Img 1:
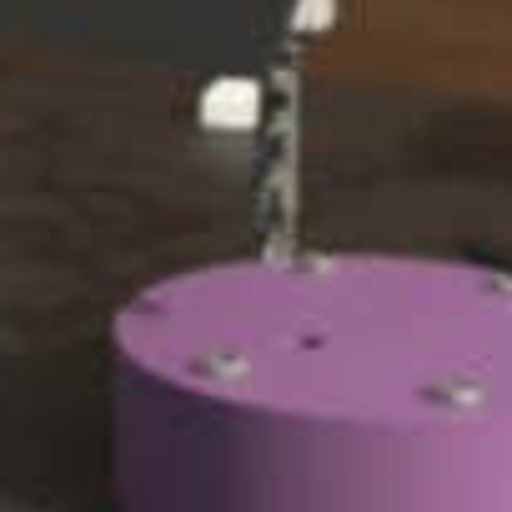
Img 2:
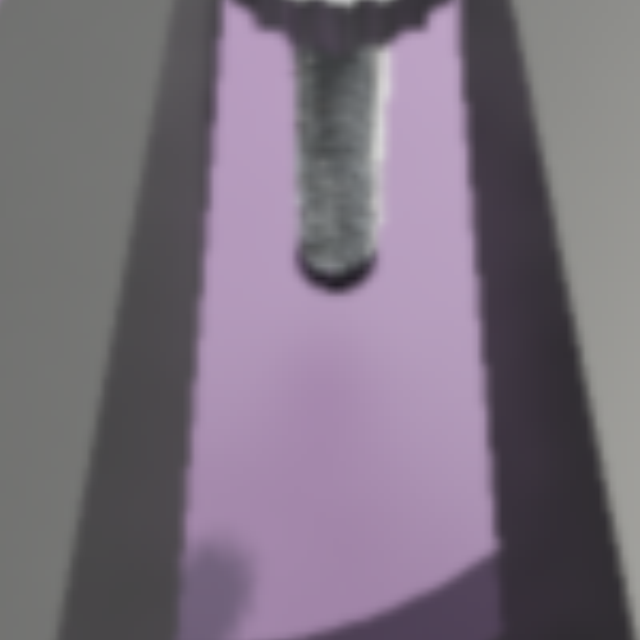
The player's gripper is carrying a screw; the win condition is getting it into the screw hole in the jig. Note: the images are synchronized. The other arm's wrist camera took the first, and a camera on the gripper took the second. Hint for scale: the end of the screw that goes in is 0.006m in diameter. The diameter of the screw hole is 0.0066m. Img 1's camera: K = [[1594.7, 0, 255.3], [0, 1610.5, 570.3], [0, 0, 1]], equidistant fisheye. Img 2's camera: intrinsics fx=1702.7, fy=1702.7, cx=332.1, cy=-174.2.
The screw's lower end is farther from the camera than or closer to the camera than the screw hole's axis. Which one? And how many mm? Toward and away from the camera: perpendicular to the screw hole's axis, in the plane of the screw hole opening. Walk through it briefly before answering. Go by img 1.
Img 1: tip at (271, 261), screw hole at (301, 341)
Img 2: tip at (337, 236), screw hole at (336, 255)
Let g be the gap along the axis, d the offset away from img 1's camera, and s the offset to the right in img 1
s ≈ -4.4 mm
In img 1 it looks 11.1 mm out along the axis: 0.95 g + 0.31 d = 11.1
In img 2 it looks 0.1 mm across the axis (right is positive): -0.98 d - 0.22 s = 0.1
Solving: g = 11.4 mm, d = 0.9 mm
Answer: Farther, 0.9 mm

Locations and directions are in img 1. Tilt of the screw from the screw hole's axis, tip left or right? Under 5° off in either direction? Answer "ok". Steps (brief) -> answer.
Tip at (271, 261)
20 mm back along its center line: (276, 119)
If it were straight, that would be at (275, 119)
The difference has a component of 0.4 px right
At about 7.35 px/mm, that's 0.4 / 7.35 = 0.1 mm
Its top leans asin(0.1 / 20) = 0° that way
Answer: ok

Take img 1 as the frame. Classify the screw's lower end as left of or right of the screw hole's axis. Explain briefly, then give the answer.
Tip at (271, 261), screw hole at (301, 341)
Gap along the axis ≈ 11.4 mm
Pushed straight in, it lands at (269, 338)
Its miss has a component of 31.2 px left
Scale that way ≈ 7.05 px/mm
Offset = 31.2 / 7.05 = 4.4 mm
Answer: Left

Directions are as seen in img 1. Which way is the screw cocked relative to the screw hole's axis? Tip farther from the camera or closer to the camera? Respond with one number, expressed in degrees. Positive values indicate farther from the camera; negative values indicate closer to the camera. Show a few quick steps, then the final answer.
If it were straight, the screw would be seen about 75° from end-on
It's seen about 75° from end-on
Its top leans 75 - 75 = 0°
Answer: 0
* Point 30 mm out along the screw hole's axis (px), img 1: (307, 131)
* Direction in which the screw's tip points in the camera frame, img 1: [-0.03, 0.90, 0.44]
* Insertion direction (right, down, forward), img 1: [-0.02, 0.90, 0.44]
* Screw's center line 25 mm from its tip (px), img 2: (339, 35)
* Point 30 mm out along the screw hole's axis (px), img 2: (339, 35)
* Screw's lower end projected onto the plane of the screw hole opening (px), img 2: (336, 309)
